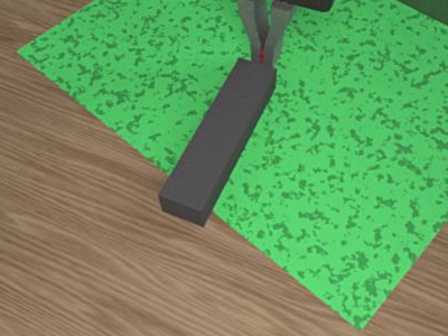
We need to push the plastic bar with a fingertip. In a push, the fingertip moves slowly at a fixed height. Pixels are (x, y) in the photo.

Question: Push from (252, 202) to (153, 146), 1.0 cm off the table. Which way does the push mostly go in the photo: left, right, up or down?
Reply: left

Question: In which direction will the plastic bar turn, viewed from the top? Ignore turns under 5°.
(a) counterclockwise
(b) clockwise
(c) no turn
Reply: b
